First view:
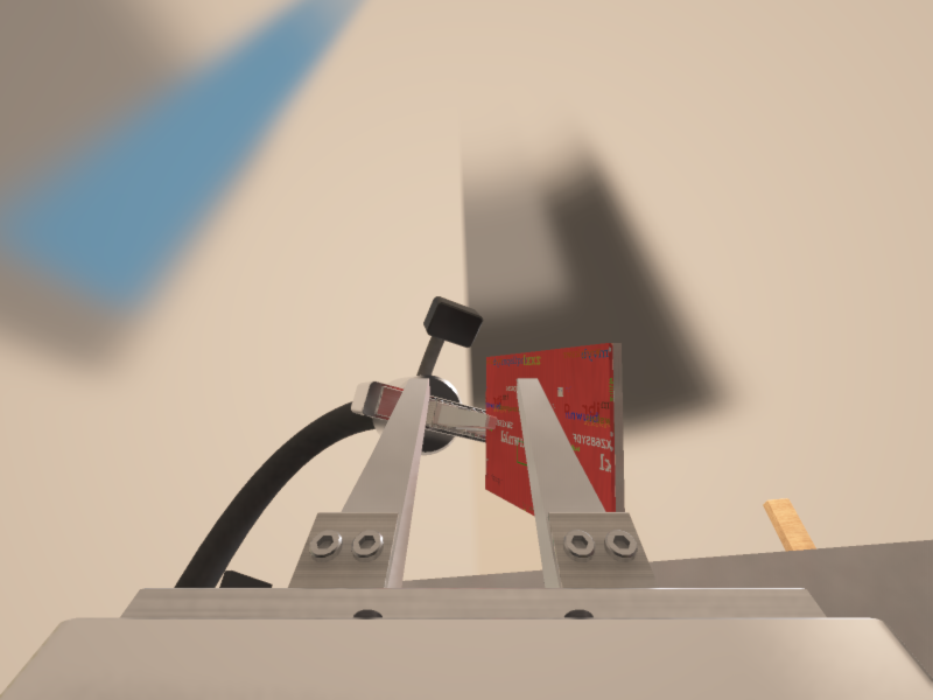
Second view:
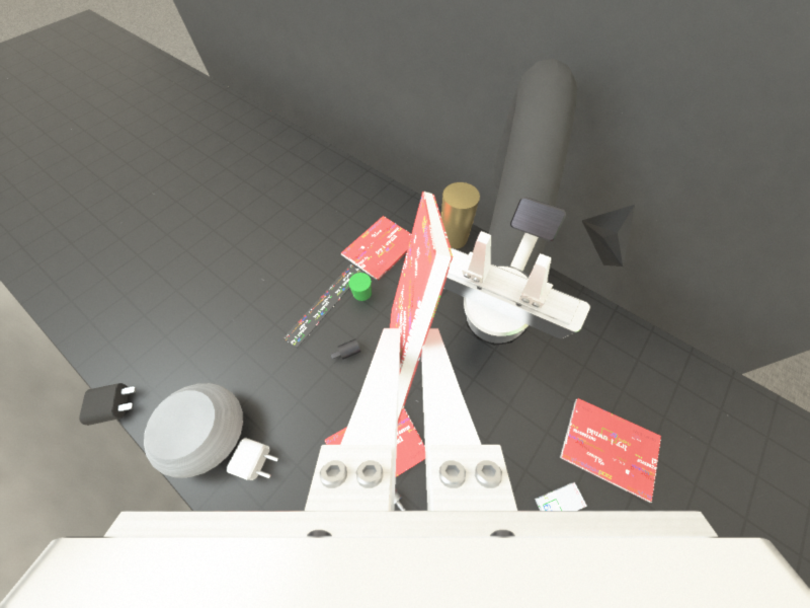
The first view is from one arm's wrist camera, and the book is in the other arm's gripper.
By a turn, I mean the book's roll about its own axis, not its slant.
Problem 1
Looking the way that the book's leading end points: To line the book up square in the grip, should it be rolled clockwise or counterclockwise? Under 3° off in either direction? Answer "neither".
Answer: Counterclockwise

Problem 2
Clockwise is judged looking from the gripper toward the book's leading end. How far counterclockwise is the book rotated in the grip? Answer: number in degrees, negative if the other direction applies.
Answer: -14
